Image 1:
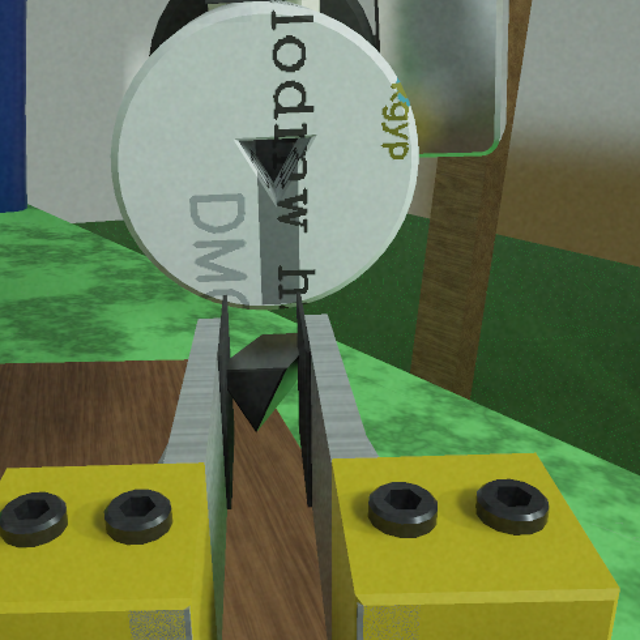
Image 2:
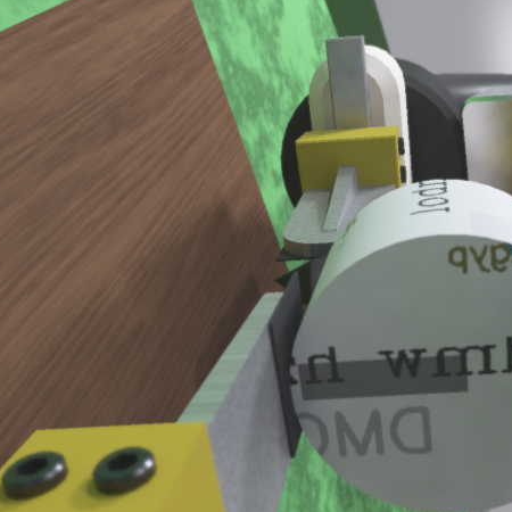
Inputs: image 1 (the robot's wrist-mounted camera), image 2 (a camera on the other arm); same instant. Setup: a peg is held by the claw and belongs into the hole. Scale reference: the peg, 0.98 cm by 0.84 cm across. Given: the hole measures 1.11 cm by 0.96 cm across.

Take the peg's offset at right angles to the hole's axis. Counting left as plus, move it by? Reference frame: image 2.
-29.6 mm
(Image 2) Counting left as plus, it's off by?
29.6 mm
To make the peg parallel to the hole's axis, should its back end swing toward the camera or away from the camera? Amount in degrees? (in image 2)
Toward, 9°
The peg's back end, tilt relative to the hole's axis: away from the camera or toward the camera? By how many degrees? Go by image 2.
Away, 9°
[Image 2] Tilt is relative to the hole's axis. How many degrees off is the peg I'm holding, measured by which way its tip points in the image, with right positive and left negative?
-18°
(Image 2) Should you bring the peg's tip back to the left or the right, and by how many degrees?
The right, 18°
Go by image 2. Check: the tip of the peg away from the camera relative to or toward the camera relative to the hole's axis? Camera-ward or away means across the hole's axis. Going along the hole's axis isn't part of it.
Away
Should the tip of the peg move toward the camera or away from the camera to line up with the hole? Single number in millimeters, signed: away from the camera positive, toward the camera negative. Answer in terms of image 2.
-6.2
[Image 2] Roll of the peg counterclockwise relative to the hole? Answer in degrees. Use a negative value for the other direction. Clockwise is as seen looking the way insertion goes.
5
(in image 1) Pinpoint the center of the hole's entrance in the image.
(275, 160)
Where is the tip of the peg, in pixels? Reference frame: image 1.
(292, 349)
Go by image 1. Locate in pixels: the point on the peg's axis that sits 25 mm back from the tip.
(258, 384)
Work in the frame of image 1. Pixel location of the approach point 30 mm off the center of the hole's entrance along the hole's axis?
(285, 215)
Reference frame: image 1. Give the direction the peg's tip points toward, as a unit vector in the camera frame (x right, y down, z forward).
[0.26, -0.14, 0.96]
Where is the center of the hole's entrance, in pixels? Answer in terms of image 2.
(452, 290)
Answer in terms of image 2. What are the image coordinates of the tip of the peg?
(298, 282)
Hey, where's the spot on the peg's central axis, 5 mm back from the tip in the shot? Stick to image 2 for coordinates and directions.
(309, 278)
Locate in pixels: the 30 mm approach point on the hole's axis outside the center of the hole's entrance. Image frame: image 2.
(447, 239)
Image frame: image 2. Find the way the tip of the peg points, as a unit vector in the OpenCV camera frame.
[-0.29, 0.15, -0.95]
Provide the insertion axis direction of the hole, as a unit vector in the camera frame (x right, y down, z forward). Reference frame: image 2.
[-0.01, 0.37, -0.93]
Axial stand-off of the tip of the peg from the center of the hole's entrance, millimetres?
4.0 mm
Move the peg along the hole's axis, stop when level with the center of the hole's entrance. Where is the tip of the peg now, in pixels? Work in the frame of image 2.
(294, 290)
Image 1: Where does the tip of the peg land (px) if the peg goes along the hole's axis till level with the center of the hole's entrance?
(291, 339)
